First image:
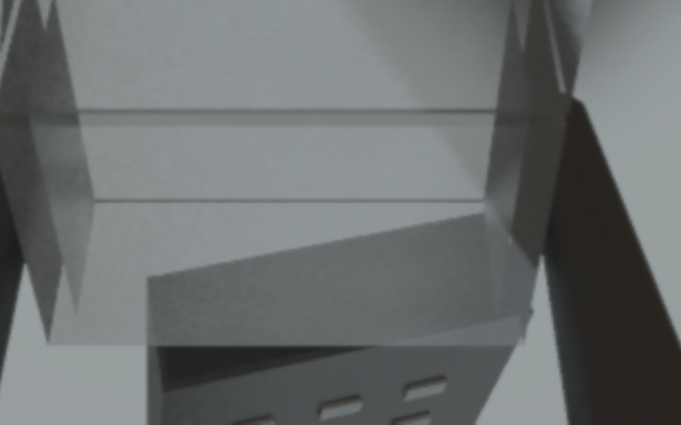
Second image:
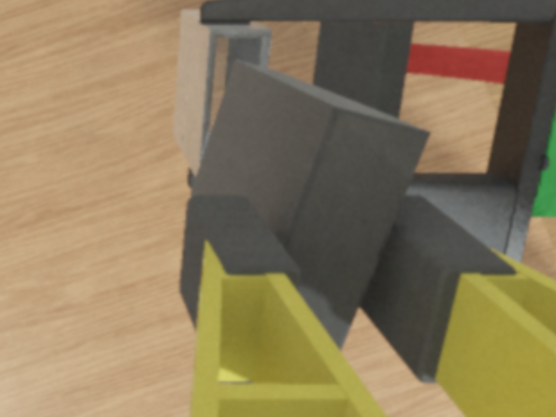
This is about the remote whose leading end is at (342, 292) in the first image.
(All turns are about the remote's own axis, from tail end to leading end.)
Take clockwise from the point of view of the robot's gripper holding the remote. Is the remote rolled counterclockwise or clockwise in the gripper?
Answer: clockwise

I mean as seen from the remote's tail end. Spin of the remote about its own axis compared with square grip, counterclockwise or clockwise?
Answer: clockwise

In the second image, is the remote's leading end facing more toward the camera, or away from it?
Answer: away
